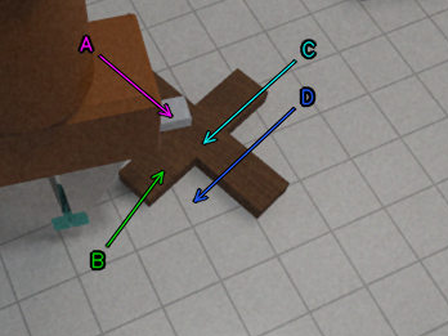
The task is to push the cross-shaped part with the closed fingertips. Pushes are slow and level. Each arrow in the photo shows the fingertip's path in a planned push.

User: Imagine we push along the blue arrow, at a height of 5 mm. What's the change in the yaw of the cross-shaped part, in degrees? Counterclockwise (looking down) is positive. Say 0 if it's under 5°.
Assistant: -45
